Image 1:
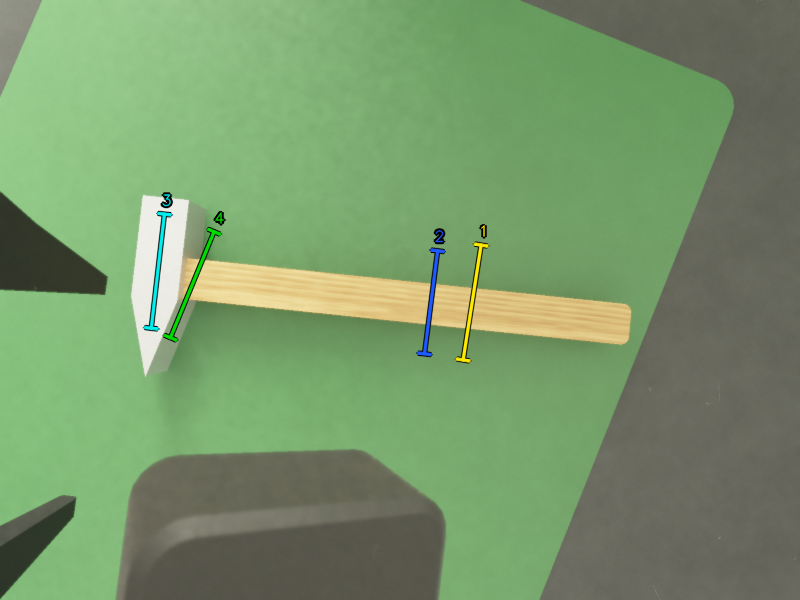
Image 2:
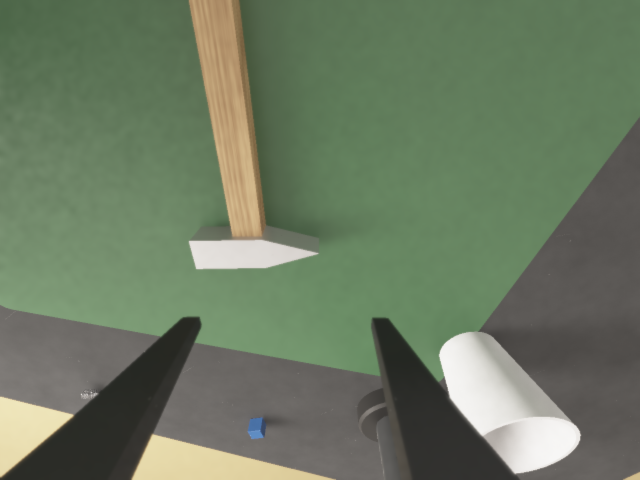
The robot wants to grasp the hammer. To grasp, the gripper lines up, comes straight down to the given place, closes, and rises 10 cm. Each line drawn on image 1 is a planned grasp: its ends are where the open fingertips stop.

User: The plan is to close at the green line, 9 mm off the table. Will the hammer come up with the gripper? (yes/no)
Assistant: no
